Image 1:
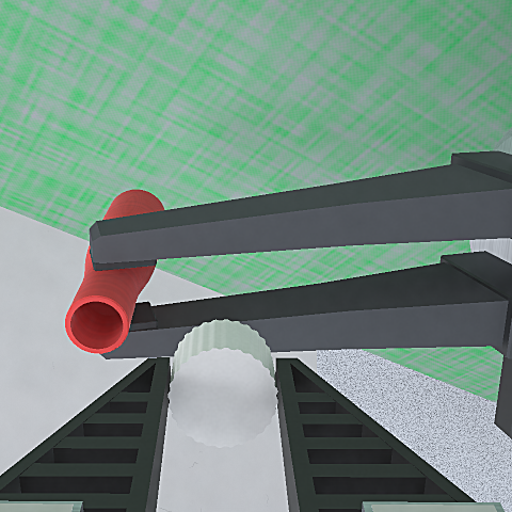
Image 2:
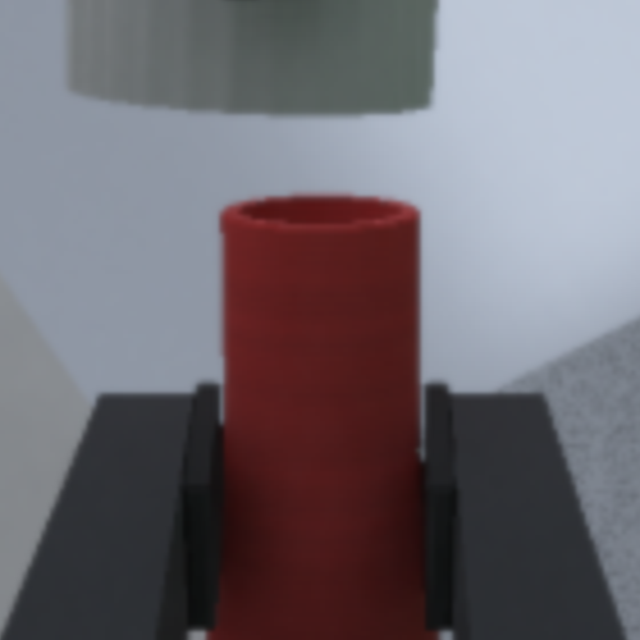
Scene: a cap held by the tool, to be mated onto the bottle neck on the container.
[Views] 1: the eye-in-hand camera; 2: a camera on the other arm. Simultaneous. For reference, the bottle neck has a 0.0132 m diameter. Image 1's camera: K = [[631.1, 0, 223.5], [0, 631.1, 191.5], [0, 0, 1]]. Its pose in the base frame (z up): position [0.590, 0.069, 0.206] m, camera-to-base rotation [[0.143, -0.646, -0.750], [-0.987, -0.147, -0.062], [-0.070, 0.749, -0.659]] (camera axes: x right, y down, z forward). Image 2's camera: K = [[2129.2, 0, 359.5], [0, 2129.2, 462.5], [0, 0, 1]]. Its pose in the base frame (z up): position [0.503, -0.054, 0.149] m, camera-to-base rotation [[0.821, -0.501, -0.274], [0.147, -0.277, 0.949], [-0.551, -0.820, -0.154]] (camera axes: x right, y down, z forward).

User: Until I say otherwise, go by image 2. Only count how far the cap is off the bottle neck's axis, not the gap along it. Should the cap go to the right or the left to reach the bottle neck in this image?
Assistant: The right
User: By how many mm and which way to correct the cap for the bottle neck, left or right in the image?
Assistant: 4 mm right
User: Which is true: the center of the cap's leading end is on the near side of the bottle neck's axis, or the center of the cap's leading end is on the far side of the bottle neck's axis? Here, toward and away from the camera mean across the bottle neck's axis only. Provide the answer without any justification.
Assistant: near side
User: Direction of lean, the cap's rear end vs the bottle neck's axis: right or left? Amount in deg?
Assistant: right, 3°
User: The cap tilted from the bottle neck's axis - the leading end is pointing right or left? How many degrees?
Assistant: left, 3°
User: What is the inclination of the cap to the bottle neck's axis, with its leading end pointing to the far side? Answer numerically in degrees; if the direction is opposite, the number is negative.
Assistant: -1
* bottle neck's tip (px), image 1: x=96, y=325
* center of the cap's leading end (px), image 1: x=223, y=365
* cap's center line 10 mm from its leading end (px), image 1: x=222, y=393
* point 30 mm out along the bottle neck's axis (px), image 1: x=64, y=412
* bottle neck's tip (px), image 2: x=320, y=209
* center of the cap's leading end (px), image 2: x=249, y=95
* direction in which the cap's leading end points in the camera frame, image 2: [-0.05, 0.96, 0.26]
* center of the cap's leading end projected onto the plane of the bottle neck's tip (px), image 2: x=252, y=289
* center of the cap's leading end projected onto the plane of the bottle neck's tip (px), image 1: x=222, y=339
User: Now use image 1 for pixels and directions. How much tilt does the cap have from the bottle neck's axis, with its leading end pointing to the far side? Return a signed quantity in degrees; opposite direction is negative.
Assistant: 3
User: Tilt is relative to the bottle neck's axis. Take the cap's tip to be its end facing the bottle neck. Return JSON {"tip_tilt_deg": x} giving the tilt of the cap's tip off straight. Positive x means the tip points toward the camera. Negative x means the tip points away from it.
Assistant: {"tip_tilt_deg": -3}
